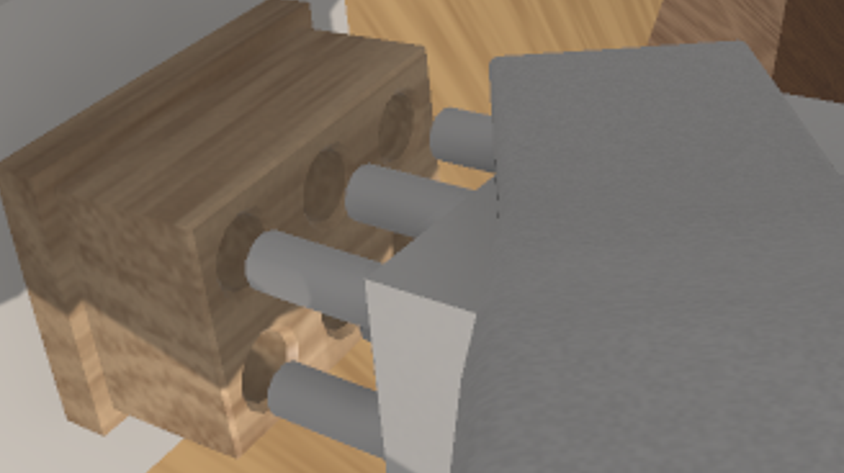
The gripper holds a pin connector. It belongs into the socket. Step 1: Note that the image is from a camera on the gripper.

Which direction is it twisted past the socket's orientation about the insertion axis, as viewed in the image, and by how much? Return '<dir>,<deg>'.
clockwise,2

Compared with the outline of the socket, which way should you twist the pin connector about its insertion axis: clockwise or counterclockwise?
Twist it counterclockwise.

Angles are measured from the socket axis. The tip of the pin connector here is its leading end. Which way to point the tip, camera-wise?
Toward the camera.

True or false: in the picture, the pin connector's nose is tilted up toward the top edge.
True

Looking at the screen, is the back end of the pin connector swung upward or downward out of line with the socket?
downward

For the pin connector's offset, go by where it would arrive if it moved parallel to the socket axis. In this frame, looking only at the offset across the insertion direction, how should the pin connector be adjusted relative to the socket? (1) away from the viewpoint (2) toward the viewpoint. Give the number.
1

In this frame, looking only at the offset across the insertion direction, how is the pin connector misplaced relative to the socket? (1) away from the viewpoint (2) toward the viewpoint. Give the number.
2

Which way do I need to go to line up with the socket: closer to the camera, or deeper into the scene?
Deeper into the scene.
